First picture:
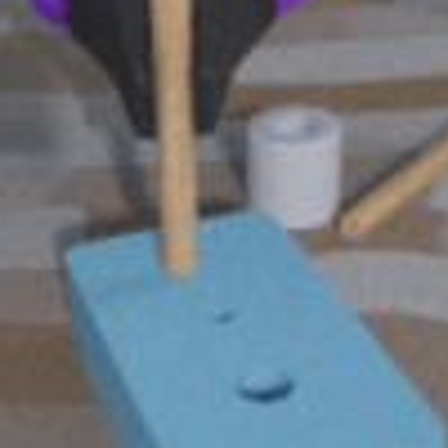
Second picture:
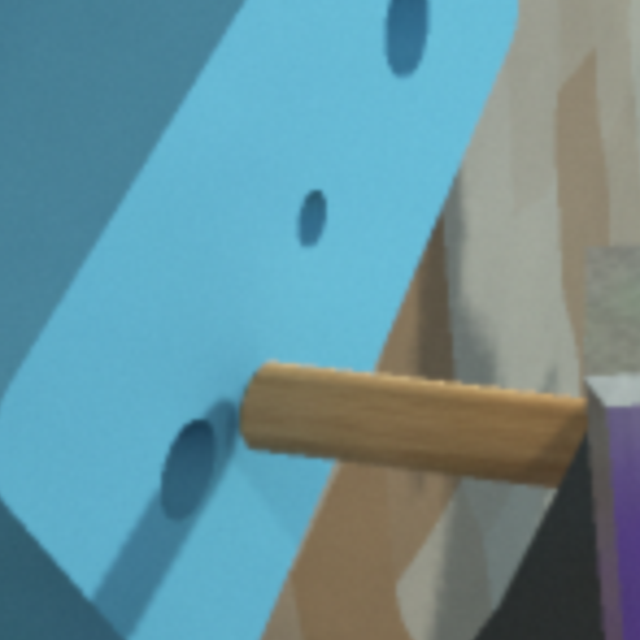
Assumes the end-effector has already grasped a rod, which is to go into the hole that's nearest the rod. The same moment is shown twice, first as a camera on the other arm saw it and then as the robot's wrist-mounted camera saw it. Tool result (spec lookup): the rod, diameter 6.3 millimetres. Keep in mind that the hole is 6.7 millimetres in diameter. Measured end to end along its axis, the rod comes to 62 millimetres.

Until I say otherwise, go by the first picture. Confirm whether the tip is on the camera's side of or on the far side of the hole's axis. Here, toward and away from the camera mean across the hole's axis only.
camera's side
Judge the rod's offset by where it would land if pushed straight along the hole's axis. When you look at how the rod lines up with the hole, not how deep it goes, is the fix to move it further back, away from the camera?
Yes
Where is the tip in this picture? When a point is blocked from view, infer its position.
[179, 267]
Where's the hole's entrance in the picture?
[180, 254]
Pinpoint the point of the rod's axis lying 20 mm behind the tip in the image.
[176, 167]
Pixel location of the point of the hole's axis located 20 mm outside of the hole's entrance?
[177, 157]
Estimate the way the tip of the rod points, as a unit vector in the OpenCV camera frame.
[0.11, 0.82, 0.57]
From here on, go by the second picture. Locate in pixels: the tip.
[259, 405]
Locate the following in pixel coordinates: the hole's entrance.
[188, 469]
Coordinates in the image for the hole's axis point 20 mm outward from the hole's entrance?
[473, 506]
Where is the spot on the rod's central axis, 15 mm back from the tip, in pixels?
[460, 429]
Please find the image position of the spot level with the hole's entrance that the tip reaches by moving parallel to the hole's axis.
[239, 402]
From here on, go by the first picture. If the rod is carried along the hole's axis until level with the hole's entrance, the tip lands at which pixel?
[180, 274]
